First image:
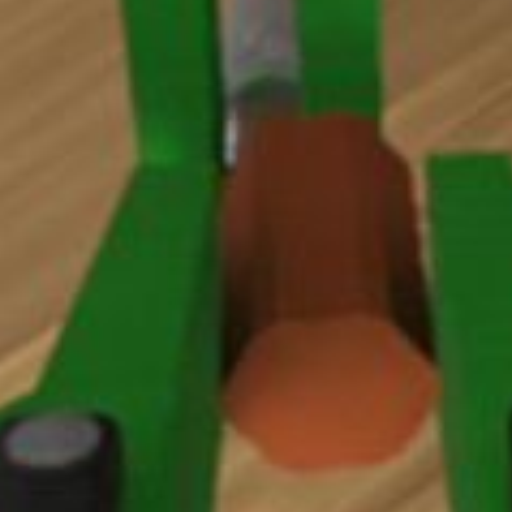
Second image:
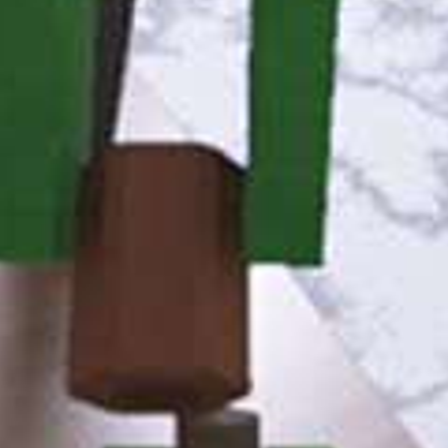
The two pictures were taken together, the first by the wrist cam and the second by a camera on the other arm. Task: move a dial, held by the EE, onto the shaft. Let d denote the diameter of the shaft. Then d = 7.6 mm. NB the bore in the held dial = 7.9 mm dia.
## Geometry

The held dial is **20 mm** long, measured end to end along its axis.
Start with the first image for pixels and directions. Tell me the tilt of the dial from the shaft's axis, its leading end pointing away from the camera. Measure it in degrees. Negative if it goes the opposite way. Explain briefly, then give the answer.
If it were straight, the dial would be seen about 18° from end-on
It's seen about 44° from end-on
Its tail end leans 44 - 18 = 26° farther from the camera, so its leading end points closer to the camera
Answer: -26
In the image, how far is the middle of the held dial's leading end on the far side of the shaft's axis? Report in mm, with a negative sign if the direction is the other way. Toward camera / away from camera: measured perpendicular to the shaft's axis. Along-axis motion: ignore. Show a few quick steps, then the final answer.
The first image: leading end at [317, 183], shaft at [267, 258]
The second image: leading end at [159, 395], shaft at [217, 416]
Let g be the gap along the axis, d the offset away from the first image's camera, and s the offset to the right in the first image
s ≈ 4.2 mm
In the first image it looks -5.6 mm out along the axis: 0.35 g + 0.94 d - 0.04 s = -5.6
In the second image it looks 1.7 mm out along the axis: 0.98 g + 0.21 d + 0.02 s = 1.7
Solving: g = 3.1 mm, d = -6.9 mm
Answer: -6.9
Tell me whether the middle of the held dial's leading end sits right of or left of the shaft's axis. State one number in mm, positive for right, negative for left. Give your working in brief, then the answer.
Leading end at [317, 183], shaft at [267, 258]
Gap along the axis ≈ 3.2 mm
Pushed straight on, it lands at [316, 170]
Its miss has a component of 50.0 px right
Scale that way ≈ 11.97 px/mm
Offset = 50.0 / 11.97 = 4.2 mm
Answer: 4.2
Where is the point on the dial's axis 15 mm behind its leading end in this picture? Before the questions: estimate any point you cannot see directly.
[327, 339]
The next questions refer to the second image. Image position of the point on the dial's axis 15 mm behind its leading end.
[162, 222]
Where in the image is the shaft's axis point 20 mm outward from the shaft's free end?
[213, 183]
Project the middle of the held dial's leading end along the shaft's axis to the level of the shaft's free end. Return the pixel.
[159, 435]
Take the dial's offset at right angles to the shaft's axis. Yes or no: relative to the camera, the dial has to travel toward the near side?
No
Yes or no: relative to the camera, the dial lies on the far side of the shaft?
No
